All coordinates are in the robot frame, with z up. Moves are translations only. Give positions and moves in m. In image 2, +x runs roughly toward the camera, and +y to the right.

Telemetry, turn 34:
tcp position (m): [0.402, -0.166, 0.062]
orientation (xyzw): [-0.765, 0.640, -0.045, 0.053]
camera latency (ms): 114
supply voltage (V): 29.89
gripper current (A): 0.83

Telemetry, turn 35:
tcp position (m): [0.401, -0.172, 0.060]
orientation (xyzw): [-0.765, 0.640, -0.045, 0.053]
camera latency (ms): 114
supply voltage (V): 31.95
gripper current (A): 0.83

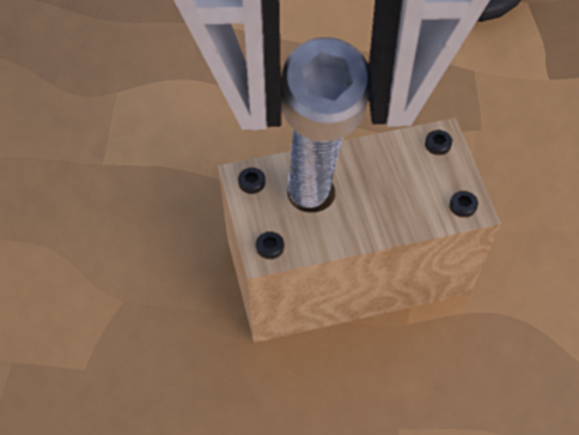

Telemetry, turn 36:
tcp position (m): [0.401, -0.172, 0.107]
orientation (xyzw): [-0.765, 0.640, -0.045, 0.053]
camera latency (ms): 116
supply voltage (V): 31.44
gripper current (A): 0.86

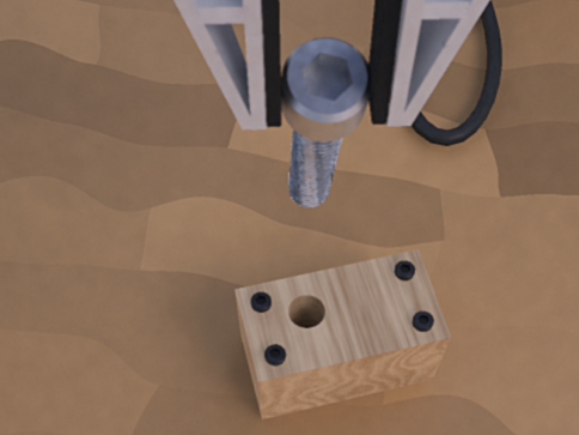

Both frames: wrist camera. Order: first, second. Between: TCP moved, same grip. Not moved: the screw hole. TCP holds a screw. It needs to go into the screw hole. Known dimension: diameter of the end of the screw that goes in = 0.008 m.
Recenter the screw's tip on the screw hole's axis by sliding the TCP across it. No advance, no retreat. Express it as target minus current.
[0.000, 0.001, 0.000]
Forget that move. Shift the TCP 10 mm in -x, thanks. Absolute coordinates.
[0.391, -0.172, 0.107]
